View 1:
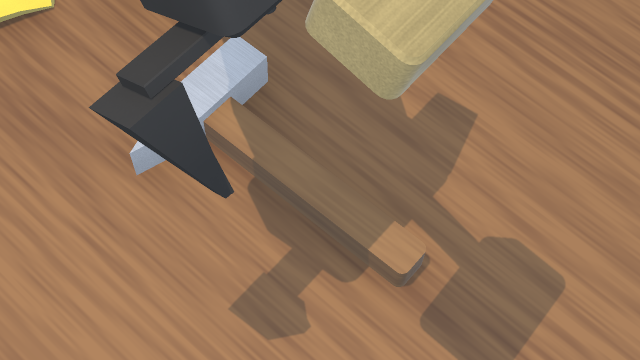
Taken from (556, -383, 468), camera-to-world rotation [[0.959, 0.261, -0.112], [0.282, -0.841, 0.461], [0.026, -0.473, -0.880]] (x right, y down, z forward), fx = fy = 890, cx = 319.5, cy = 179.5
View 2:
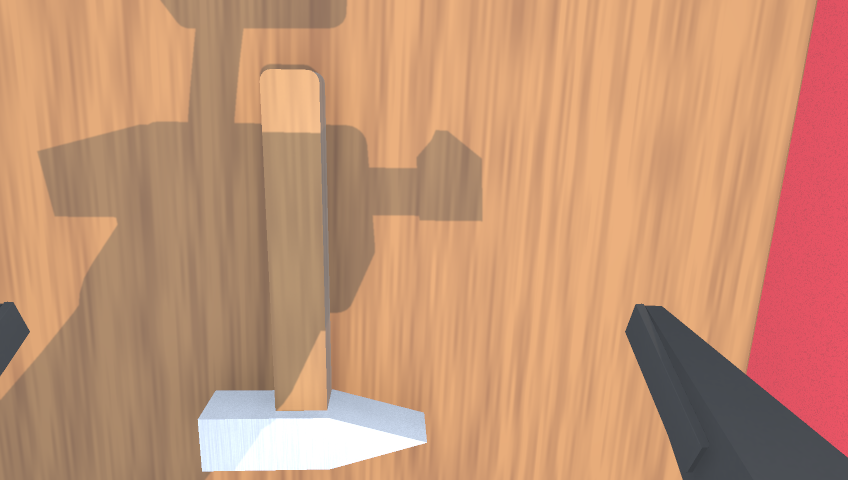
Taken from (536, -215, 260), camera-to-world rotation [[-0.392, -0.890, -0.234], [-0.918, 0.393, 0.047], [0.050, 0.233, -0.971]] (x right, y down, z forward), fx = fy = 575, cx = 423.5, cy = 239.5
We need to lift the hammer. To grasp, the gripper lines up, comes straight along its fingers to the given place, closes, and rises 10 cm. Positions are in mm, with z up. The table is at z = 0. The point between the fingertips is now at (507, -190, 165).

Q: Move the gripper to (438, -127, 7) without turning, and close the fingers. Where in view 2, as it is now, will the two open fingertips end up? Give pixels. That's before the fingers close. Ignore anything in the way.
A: (196, 372) and (419, 371)

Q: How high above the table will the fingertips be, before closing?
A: 7 mm

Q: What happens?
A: It's held firmly, and lifts cleanly.

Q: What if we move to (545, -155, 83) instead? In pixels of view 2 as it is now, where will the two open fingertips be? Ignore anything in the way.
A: (20, 150) and (375, 156)

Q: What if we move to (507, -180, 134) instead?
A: (69, 283) and (534, 285)

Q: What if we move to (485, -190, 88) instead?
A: (218, 285) and (554, 287)

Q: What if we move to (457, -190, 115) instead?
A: (238, 404) and (612, 402)
